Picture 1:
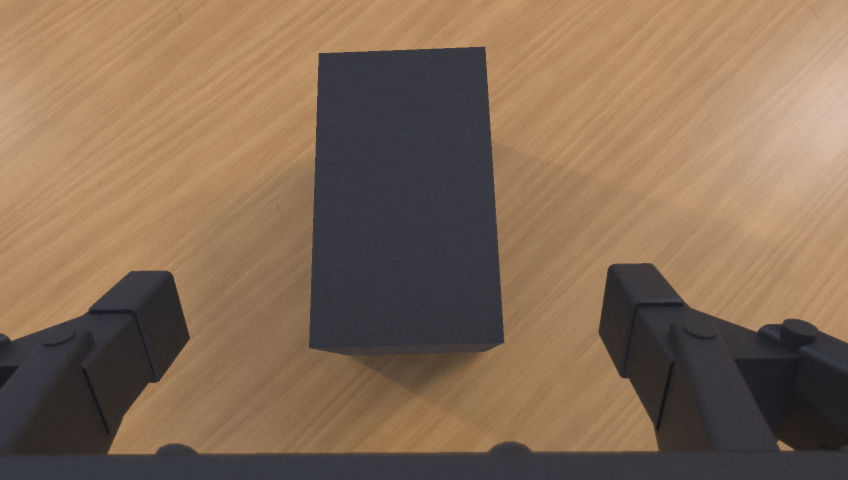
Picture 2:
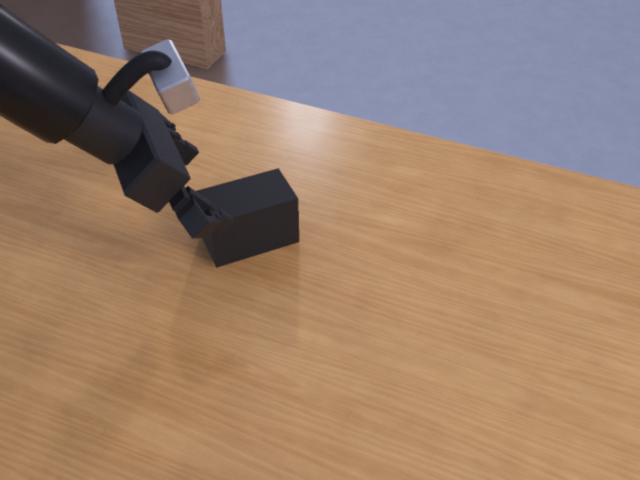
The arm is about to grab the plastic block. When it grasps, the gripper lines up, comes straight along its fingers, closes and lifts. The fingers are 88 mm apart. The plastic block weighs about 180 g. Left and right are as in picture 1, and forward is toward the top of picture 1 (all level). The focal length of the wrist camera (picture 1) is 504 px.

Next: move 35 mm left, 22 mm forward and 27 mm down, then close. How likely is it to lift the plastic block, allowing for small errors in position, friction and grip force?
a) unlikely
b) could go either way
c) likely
a

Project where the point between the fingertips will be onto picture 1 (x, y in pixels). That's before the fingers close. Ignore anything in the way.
(274, 236)

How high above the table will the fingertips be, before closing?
42 mm

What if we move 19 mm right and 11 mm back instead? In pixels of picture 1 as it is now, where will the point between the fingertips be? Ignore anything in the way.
(480, 355)

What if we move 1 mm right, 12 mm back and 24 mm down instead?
(404, 362)

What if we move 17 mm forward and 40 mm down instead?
(403, 265)

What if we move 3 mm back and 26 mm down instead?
(399, 329)

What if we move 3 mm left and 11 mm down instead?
(382, 310)

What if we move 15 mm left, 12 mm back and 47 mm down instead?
(352, 366)

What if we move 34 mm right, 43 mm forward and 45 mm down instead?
(513, 186)
